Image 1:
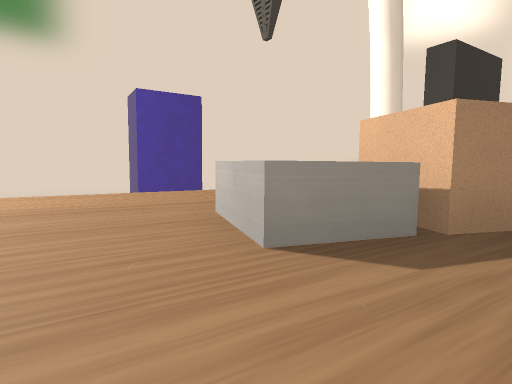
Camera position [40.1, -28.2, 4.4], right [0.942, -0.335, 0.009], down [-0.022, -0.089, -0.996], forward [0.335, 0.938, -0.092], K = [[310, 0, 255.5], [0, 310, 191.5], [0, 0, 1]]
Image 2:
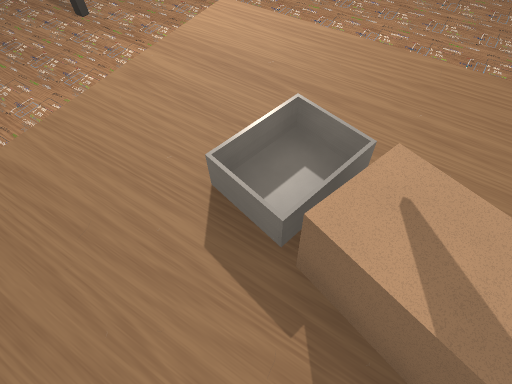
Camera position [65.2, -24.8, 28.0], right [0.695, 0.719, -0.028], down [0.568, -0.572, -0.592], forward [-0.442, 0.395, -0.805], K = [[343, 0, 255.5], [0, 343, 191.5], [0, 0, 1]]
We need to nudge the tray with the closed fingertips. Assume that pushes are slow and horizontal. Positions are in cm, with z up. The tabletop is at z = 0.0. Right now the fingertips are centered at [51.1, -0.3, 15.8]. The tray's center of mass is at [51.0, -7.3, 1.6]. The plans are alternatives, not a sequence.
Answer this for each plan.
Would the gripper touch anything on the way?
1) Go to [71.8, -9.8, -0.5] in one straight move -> Yes
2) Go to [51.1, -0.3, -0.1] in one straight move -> Yes
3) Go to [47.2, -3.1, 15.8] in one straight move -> No
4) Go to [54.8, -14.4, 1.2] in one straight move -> Yes
